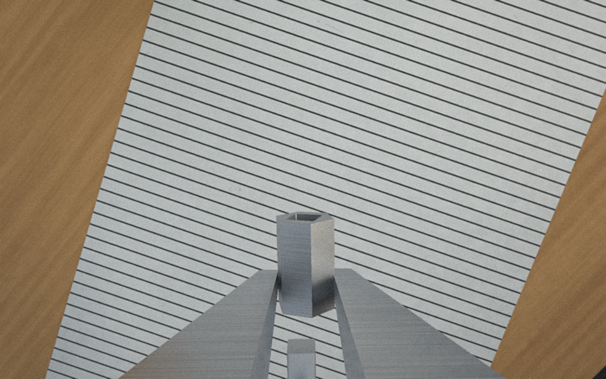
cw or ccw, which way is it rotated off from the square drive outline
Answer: cw
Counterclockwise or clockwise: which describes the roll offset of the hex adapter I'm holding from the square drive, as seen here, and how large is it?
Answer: Clockwise, 19.4°.
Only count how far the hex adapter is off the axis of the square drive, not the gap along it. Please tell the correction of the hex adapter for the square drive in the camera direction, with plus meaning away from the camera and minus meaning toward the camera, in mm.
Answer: -4.7 mm
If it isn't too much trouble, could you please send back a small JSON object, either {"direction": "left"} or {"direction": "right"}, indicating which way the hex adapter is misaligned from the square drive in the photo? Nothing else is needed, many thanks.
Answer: {"direction": "right"}
